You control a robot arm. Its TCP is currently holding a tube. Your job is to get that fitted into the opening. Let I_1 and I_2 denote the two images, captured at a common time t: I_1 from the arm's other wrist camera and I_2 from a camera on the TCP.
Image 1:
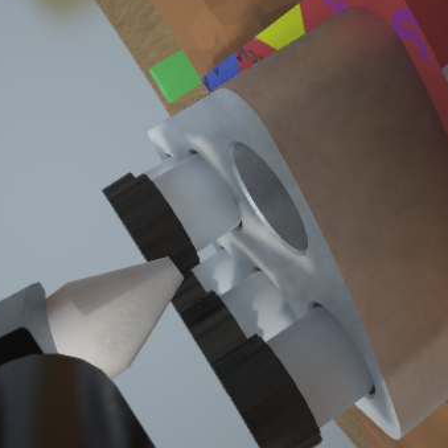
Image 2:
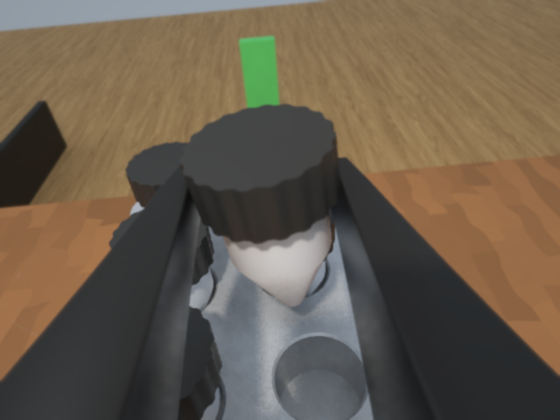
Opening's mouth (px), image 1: (266, 199)
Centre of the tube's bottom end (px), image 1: (176, 267)
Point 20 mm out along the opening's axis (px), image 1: (200, 243)
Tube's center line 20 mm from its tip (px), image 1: (116, 311)
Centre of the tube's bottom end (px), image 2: (292, 297)
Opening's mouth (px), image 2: (319, 375)
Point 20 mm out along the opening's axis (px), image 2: (319, 343)
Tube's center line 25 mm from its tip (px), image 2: (280, 243)
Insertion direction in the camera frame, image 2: [0.07, 0.77, 0.64]
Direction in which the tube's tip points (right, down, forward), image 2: [0.17, 0.75, 0.63]
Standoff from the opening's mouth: 27.1 mm
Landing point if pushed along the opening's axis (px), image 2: (296, 343)
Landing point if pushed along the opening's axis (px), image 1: (258, 212)

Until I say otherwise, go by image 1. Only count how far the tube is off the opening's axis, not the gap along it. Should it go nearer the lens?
Yes

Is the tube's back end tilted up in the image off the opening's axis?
No

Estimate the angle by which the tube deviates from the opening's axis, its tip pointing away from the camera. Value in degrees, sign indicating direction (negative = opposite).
-2

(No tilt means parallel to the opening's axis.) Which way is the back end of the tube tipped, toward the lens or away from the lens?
Away from the lens

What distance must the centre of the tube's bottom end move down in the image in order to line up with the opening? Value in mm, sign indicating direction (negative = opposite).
-1.6

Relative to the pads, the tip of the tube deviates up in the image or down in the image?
Up

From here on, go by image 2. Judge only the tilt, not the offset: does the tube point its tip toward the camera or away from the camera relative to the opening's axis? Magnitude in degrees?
0°
